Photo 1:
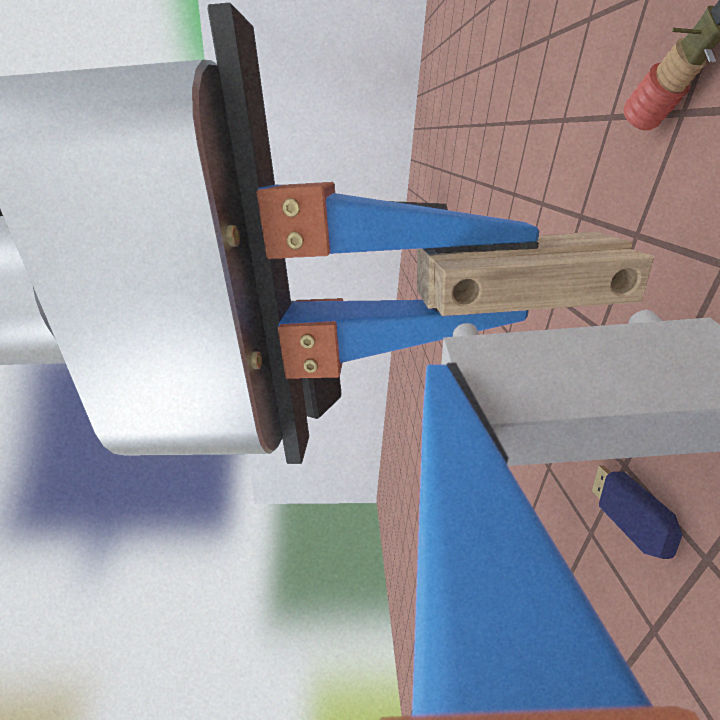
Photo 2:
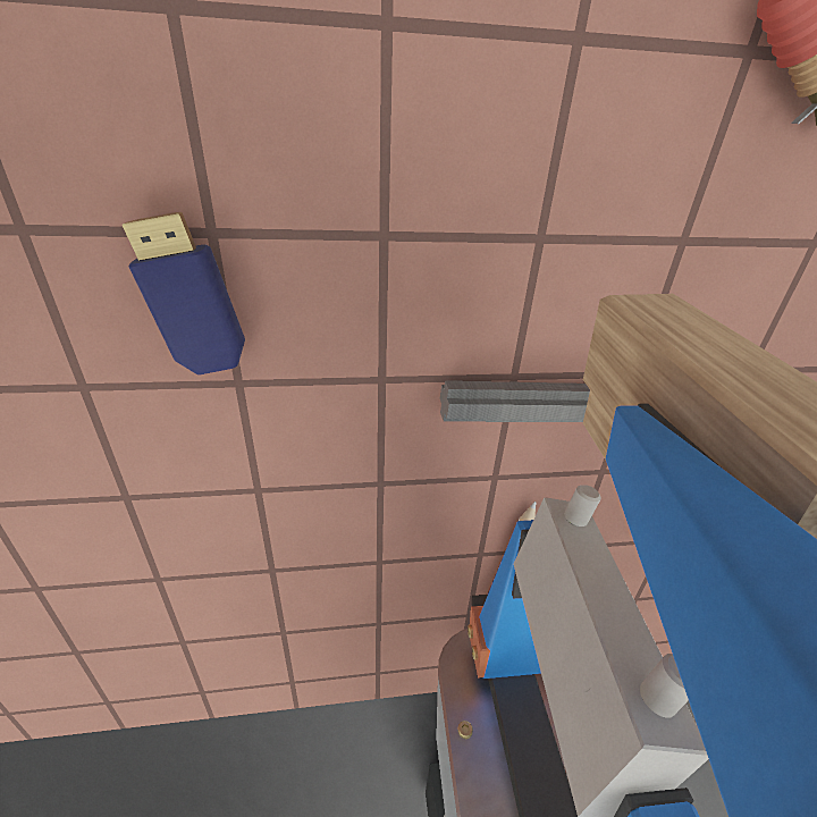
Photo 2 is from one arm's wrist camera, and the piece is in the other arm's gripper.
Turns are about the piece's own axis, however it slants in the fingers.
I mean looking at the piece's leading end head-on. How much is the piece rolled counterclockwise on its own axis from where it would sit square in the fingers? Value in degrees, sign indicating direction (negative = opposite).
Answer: -4
